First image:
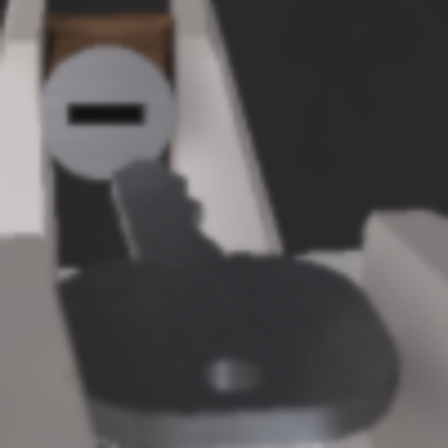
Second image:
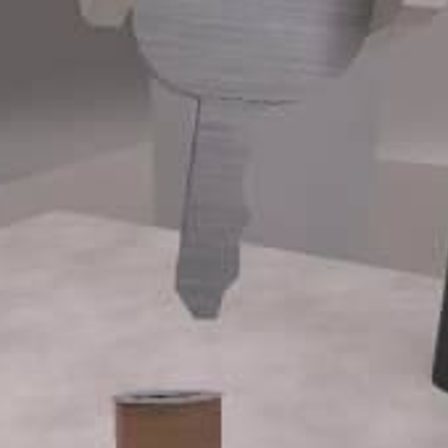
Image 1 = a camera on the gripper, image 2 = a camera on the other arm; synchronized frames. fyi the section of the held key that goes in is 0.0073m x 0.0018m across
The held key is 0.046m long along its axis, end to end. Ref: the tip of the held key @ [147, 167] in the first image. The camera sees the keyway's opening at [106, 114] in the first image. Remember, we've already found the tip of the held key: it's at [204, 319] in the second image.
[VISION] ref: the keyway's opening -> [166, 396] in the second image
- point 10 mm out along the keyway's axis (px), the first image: [104, 142]
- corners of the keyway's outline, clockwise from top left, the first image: [66, 103], [146, 102], [146, 125], [66, 126]
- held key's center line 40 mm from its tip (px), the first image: [229, 384]
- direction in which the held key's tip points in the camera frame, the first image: [-0.03, -0.46, 0.89]
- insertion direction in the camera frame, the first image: [0.10, -0.38, 0.92]
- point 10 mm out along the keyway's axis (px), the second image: [165, 308]
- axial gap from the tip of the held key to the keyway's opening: 8.6 mm
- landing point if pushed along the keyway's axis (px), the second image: [204, 397]
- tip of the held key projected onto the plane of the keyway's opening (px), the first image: [146, 142]
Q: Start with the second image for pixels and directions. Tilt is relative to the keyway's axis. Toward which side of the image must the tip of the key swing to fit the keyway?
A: Right
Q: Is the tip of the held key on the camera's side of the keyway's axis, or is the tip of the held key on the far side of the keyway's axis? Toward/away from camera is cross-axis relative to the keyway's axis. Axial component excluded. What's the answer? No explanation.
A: camera's side
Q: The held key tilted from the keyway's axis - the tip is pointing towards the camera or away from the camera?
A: away
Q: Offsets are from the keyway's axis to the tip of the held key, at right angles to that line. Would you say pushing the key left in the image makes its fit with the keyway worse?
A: No
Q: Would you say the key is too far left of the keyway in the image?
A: No
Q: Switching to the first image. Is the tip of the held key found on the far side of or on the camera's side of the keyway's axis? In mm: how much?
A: far side, 2.9 mm
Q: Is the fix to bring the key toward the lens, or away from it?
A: Toward the lens, 2.9 mm.
